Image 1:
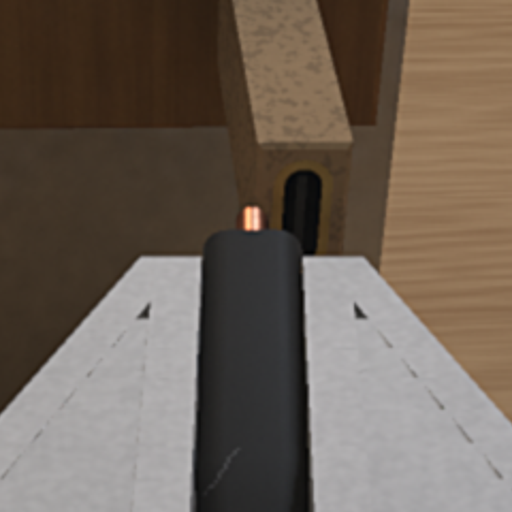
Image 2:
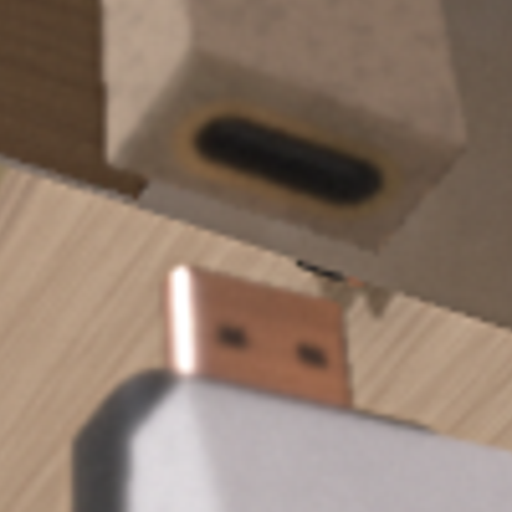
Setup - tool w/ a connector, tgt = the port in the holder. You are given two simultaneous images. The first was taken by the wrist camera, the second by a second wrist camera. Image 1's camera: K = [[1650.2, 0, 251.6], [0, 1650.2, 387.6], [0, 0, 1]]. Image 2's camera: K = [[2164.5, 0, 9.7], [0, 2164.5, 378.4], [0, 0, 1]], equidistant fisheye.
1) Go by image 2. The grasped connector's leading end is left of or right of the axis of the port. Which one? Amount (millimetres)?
2.1 mm left
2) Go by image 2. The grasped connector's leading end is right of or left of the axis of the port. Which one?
left
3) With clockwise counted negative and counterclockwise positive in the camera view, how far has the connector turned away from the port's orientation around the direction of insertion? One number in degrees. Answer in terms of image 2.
+2.5°
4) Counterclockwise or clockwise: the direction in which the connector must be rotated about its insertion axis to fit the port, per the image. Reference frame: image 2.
clockwise
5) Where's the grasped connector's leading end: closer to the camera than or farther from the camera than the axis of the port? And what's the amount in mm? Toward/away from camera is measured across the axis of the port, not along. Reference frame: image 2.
3.7 mm farther
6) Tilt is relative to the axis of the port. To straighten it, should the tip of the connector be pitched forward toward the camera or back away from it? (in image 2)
The tip should be pitched back away from the camera.
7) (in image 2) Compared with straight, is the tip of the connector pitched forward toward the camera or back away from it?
The tip is pitched forward toward the camera.
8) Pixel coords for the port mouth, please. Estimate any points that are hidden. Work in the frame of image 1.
x=300, y=216
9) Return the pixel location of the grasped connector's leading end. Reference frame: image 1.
x=252, y=249
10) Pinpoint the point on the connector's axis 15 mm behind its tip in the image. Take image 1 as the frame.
x=252, y=378
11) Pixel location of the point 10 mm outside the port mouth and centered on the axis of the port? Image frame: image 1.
x=315, y=290
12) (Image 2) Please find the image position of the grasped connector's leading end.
x=253, y=296
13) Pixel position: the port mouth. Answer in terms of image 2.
x=289, y=161
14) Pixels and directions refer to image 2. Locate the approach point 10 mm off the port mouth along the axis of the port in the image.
x=309, y=345
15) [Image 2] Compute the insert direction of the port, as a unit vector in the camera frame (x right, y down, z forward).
[0.01, -0.78, 0.63]
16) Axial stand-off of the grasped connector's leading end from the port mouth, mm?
4.0 mm
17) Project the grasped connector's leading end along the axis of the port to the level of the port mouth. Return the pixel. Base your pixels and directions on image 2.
x=247, y=226
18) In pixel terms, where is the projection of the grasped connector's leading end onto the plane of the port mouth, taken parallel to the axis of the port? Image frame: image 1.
x=247, y=220
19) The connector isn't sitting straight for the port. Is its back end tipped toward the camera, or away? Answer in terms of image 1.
Away
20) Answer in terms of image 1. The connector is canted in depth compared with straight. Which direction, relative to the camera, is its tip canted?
Toward the camera
